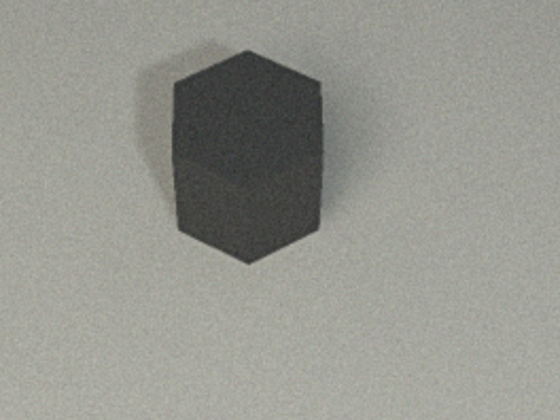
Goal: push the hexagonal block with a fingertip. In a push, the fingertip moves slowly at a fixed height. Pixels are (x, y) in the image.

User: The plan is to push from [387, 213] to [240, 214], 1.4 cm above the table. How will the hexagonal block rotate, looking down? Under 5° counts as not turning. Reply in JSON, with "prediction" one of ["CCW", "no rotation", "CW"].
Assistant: {"prediction": "CW"}
